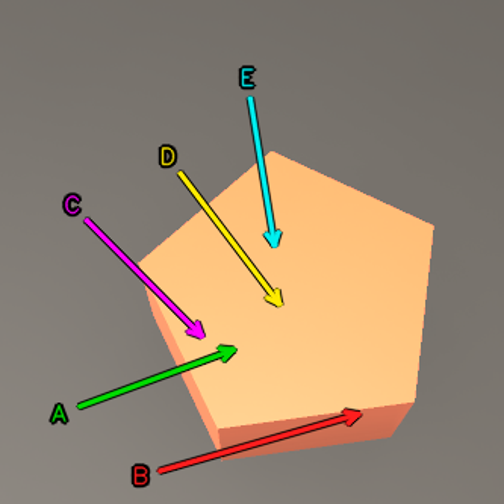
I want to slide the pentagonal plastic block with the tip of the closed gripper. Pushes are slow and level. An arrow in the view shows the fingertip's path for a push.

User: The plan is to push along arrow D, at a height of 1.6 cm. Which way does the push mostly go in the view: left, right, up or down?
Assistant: down

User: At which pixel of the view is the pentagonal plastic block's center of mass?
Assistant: (291, 315)

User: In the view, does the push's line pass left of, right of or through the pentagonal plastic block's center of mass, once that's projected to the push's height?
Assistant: Through it

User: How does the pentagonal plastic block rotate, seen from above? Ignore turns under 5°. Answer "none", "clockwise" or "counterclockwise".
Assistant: none
